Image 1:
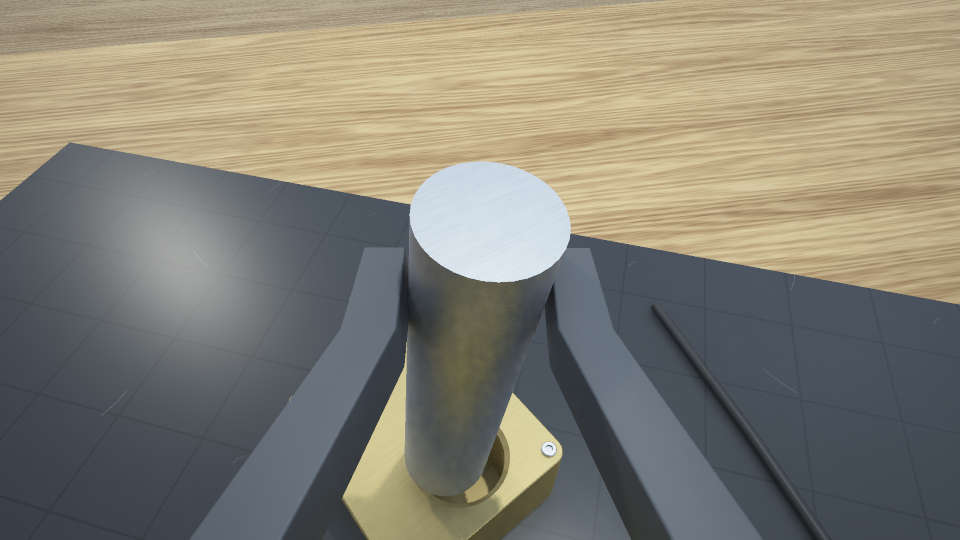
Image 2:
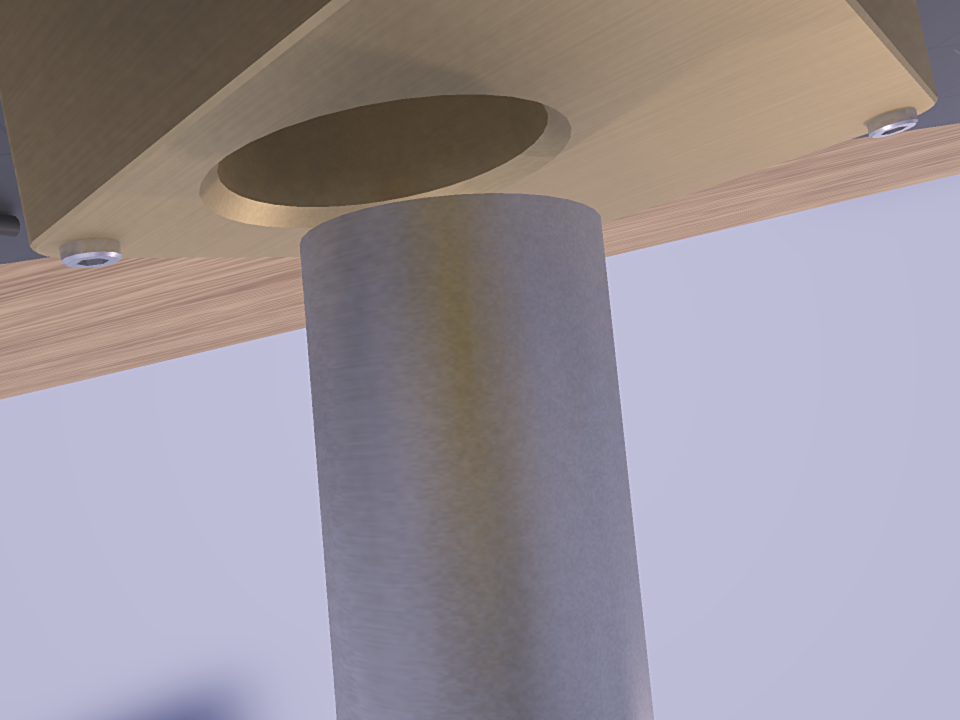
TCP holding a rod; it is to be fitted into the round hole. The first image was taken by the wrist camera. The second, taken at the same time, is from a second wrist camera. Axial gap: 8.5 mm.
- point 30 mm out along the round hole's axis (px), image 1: (457, 420)
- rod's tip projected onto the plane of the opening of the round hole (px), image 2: (435, 157)
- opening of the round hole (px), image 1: (459, 455)
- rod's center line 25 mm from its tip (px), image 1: (450, 427)
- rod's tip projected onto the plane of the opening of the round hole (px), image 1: (446, 462)

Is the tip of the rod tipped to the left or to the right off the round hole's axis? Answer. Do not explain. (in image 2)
right

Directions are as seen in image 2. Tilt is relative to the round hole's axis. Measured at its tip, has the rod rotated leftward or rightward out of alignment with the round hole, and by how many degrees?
Rightward, 7°
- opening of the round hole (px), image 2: (392, 175)
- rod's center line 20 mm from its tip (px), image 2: (470, 438)

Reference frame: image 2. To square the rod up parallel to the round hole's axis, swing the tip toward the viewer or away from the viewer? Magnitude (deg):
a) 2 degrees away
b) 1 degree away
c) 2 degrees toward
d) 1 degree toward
c
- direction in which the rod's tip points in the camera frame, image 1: [-0.11, 0.60, 0.79]
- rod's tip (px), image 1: (445, 453)
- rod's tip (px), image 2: (452, 239)

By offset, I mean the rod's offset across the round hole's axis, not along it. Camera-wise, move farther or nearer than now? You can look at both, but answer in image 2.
Farther
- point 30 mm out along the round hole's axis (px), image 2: (450, 456)
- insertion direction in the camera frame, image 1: [0.00, 0.65, 0.76]

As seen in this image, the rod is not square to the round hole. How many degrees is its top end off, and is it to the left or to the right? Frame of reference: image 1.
6 degrees, to the right

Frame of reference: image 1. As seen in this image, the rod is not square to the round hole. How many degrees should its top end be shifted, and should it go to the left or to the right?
6 degrees, to the left
